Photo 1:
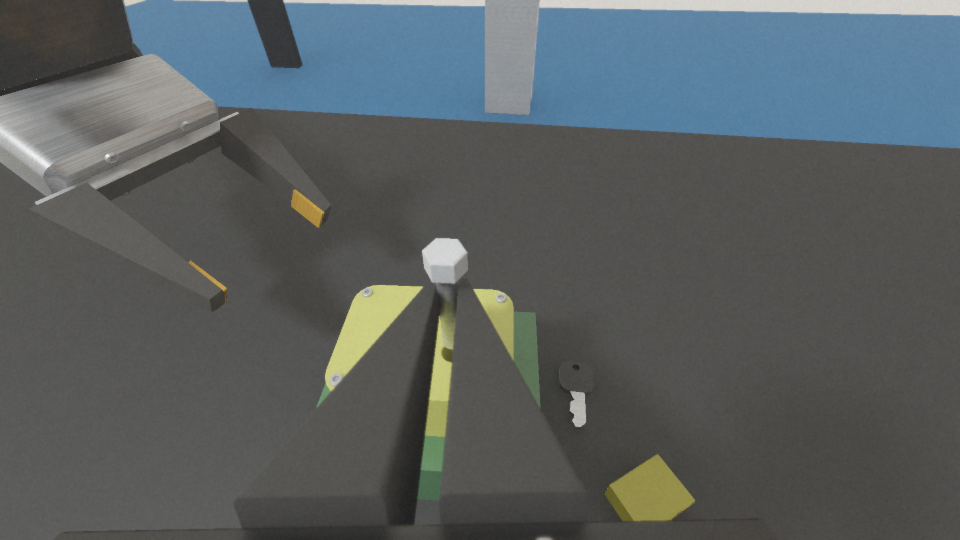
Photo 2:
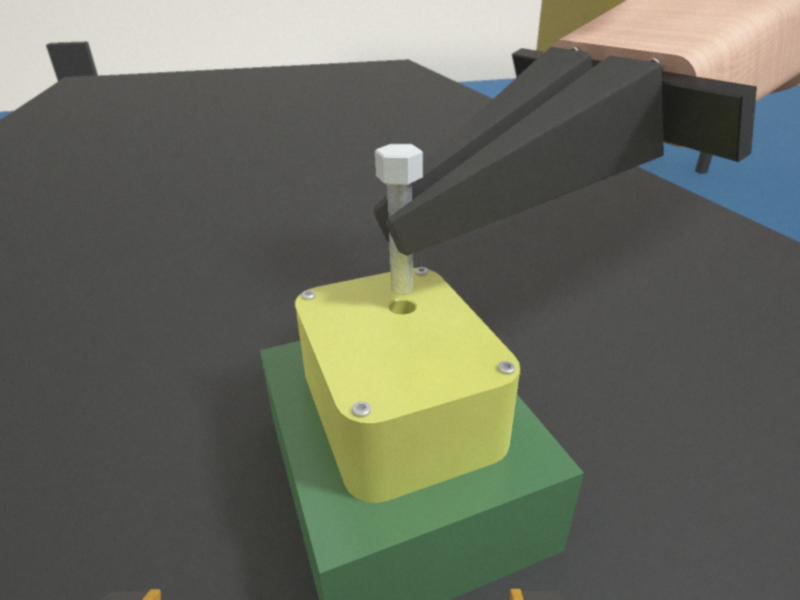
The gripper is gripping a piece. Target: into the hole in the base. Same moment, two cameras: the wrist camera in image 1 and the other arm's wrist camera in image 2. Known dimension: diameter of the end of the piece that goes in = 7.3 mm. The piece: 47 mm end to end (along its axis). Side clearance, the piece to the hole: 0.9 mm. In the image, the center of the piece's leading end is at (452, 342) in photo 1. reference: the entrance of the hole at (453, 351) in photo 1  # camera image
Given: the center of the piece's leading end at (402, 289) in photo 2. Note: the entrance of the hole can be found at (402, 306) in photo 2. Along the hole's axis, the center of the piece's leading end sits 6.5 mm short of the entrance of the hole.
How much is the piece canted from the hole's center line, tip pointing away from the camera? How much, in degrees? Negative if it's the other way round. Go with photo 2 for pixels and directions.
0

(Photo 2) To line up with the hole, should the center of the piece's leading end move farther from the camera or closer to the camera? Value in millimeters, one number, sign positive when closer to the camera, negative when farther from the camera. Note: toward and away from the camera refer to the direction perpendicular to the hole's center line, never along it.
0.0

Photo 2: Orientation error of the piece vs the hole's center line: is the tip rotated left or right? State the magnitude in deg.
right, 1°
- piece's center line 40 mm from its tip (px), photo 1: (445, 266)
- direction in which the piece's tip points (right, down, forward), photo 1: [0.01, 0.73, 0.69]
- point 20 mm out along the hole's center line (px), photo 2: (401, 253)
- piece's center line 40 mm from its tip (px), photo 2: (399, 173)
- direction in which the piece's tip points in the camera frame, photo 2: [0.02, 0.85, 0.52]
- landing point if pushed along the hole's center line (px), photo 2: (402, 306)
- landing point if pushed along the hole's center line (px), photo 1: (453, 351)

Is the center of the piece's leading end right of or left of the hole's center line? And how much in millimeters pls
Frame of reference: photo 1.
left, 0.1 mm

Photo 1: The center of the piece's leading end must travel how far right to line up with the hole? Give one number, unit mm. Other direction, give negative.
0.1
